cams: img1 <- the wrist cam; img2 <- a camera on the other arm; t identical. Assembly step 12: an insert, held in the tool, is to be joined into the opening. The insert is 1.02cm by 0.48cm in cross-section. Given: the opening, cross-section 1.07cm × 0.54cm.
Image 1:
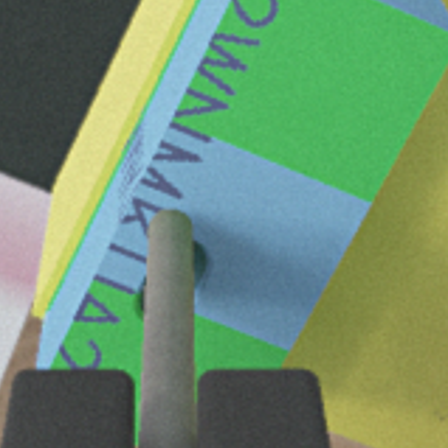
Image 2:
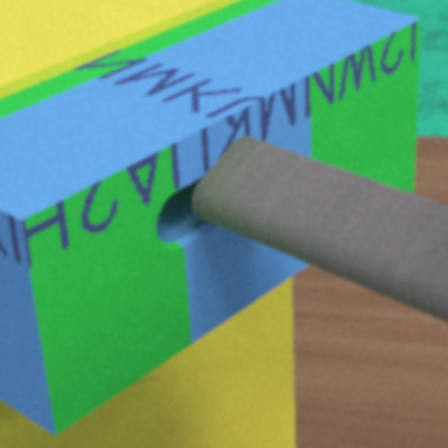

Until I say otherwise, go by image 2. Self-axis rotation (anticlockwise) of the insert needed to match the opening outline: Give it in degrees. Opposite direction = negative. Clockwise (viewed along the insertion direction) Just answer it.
-24

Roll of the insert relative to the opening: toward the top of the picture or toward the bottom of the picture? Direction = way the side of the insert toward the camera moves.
down

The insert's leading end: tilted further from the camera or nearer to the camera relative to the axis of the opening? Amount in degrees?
1° further

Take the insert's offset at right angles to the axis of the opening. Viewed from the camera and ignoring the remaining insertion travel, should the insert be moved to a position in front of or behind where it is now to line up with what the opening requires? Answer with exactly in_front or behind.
in_front

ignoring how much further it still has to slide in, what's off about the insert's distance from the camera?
it's too far

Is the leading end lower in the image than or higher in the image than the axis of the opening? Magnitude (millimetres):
4 mm higher

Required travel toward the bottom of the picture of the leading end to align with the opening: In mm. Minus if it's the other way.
4

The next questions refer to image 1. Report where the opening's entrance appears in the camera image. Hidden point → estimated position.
(173, 284)

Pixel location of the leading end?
(170, 250)

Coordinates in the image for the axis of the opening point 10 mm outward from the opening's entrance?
(173, 330)

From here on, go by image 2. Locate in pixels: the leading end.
(224, 176)

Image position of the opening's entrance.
(198, 208)

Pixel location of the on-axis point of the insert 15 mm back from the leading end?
(342, 222)

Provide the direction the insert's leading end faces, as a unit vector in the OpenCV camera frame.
[-0.74, -0.30, 0.60]

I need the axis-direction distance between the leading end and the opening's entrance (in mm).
0

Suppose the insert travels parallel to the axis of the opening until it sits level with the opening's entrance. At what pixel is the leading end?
(223, 176)

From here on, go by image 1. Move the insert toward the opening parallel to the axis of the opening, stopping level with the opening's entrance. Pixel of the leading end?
(170, 249)

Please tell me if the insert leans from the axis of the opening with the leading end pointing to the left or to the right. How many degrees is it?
1° right
